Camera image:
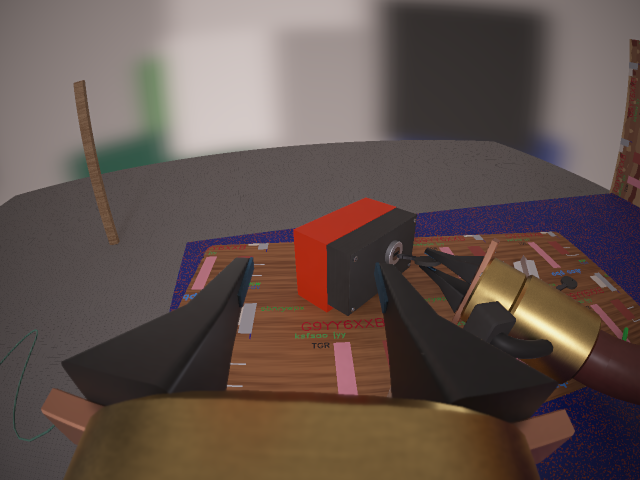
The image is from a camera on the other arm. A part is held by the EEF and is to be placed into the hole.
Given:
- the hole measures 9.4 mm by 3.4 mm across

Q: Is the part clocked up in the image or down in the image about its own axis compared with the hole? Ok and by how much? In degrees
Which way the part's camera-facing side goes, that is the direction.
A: Unclear from this view: somewhere between 31° up and 22° down. A closer look or another angle would help.
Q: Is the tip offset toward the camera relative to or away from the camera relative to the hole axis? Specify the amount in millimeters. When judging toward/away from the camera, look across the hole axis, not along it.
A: Can't tell exactly from this view: probably between 6.0 mm toward and 5.0 mm away. A closer look or another angle would help.
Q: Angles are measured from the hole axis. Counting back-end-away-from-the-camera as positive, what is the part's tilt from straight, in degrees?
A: -7 degrees
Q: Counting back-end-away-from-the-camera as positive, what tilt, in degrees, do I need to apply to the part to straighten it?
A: 7 degrees
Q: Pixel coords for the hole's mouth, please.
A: (396, 253)
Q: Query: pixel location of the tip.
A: (397, 255)
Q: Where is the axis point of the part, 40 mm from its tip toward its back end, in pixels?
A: (432, 261)
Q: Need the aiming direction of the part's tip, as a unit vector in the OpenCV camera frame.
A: [-0.68, -0.12, 0.72]
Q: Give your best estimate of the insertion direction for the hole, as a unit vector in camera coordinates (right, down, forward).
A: [-0.71, -0.32, 0.63]
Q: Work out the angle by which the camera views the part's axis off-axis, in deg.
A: 59°
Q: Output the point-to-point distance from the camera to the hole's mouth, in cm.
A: 32.0 cm
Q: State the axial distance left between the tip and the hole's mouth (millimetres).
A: 1.4 mm
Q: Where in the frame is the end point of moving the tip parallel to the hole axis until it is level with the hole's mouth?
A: (396, 255)
